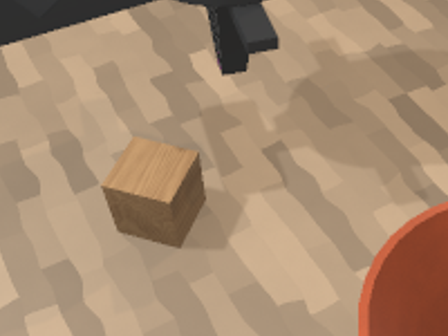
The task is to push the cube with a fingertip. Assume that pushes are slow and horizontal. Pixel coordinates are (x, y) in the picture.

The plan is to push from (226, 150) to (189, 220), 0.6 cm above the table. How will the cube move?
It slides, and turns clockwise by about 55° (seen from above).
